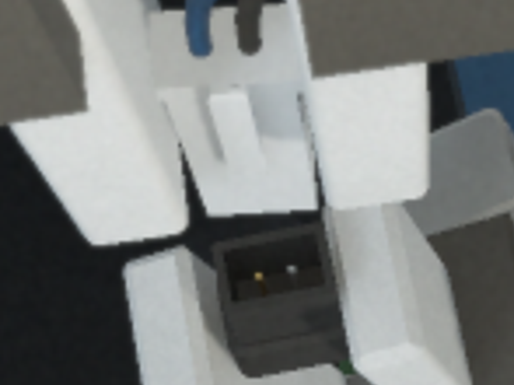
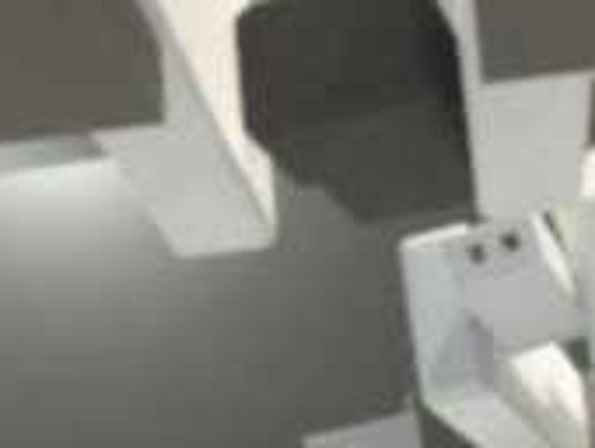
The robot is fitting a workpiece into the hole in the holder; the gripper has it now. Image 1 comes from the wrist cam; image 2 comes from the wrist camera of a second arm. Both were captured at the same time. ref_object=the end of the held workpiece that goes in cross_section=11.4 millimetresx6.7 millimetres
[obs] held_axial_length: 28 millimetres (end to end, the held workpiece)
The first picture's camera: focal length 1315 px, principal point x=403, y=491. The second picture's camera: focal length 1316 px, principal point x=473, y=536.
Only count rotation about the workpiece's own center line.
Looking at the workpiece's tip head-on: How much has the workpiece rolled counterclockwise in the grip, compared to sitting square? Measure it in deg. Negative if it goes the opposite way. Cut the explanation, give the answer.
5
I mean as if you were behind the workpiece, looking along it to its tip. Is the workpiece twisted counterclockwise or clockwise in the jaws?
clockwise
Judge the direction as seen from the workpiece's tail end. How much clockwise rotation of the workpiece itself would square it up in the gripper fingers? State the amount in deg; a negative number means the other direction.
-5
